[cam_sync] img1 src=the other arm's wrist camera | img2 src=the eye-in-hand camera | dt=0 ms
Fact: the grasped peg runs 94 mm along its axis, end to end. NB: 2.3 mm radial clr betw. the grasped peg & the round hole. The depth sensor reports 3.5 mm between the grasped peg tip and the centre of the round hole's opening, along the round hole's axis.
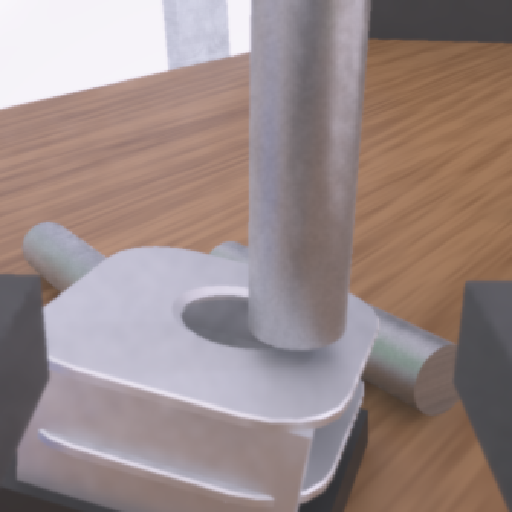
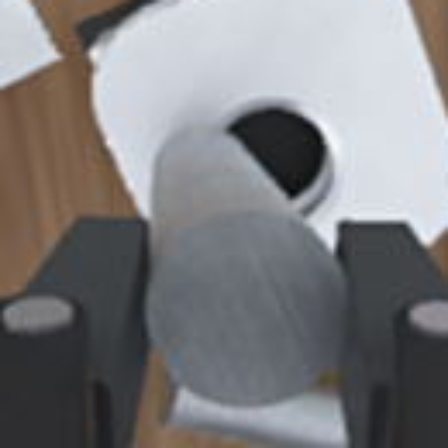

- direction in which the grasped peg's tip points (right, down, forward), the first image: [-0.02, 0.84, 0.55]
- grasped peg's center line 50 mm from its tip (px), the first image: [309, 19]
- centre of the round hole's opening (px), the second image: [272, 171]
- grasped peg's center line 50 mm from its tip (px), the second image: [218, 224]
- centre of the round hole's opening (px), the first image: [241, 315]
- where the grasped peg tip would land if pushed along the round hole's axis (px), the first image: [293, 342]
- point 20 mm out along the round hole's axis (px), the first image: [257, 210]
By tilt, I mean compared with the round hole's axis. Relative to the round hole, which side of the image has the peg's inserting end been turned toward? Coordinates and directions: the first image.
Right
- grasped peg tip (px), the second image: [201, 176]
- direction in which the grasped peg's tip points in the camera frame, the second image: [-0.10, -0.25, 0.96]
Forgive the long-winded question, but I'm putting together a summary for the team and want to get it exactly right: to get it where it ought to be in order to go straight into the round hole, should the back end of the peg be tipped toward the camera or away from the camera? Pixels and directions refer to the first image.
Away
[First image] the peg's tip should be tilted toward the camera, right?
yes
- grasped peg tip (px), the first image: [297, 324]
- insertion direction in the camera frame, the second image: [-0.04, -0.38, 0.92]
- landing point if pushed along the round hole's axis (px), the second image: [202, 171]
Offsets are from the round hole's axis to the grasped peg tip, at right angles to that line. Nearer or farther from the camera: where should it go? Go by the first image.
farther
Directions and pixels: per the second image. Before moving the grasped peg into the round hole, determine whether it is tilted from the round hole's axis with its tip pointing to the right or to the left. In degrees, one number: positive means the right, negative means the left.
-3
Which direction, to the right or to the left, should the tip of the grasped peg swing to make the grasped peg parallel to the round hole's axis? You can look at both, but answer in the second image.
right
